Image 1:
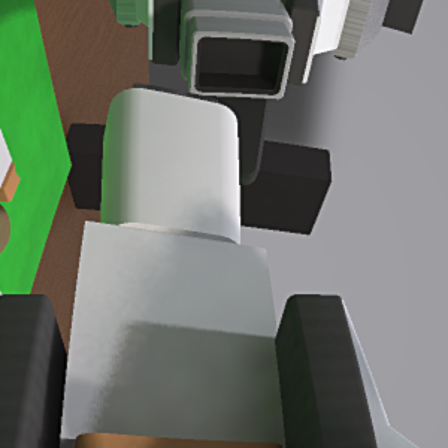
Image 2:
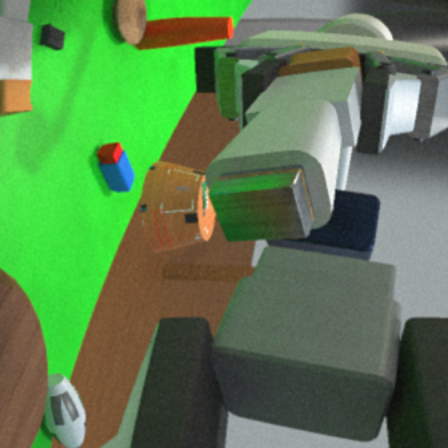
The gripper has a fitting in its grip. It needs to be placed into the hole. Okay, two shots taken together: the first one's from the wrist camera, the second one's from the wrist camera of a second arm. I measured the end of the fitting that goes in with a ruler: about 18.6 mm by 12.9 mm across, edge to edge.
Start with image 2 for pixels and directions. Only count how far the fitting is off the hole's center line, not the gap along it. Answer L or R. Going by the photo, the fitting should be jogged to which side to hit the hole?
R

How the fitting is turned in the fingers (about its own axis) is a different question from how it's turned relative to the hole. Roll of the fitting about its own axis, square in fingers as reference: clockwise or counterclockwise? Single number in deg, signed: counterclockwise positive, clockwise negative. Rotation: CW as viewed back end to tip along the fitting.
-13.1

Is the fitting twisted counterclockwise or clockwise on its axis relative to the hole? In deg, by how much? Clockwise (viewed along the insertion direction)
clockwise, 11.9 degrees

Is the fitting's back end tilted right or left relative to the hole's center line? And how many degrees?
left, 1.5 degrees
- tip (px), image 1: (169, 112)
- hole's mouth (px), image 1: (240, 66)
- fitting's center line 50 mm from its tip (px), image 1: (168, 305)
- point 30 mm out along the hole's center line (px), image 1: (261, 146)
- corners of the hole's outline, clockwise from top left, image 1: (202, 40), (285, 45), (275, 92), (198, 88)
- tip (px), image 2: (257, 216)
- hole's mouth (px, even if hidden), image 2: (328, 289)
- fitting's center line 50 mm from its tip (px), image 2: (305, 117)
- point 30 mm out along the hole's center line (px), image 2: (351, 199)
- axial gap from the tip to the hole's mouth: 11.3 mm
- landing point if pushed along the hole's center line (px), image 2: (238, 253)
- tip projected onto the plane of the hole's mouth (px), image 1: (168, 85)

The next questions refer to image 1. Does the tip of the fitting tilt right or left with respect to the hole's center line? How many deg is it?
right, 1.5 degrees
